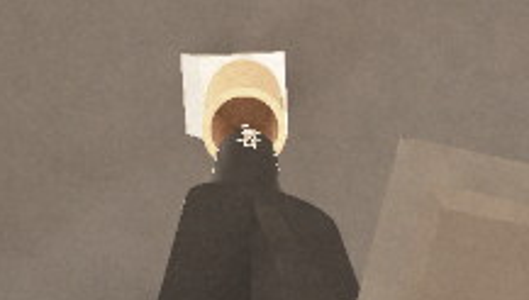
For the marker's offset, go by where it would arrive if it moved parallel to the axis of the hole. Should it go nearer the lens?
No

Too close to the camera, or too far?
Too close.

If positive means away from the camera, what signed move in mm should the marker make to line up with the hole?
+1.0 mm
